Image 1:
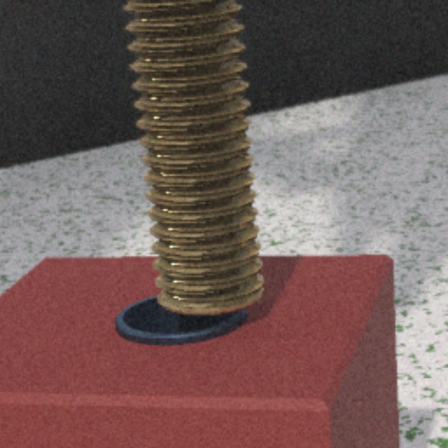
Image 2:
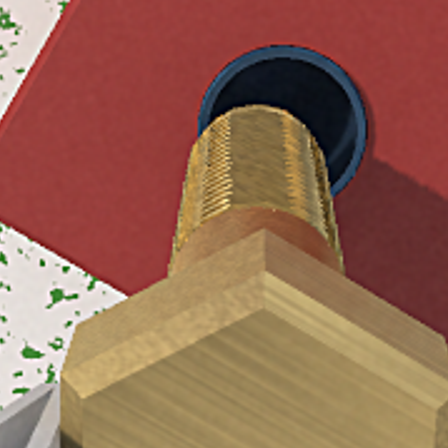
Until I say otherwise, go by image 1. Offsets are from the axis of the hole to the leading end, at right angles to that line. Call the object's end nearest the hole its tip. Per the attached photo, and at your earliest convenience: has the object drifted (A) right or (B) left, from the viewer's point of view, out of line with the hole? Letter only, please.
A

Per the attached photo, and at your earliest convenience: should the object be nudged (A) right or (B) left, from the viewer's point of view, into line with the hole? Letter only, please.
B

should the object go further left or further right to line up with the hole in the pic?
further left

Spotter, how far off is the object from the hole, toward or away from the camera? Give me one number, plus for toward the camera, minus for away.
+2.3 mm

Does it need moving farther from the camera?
Yes.
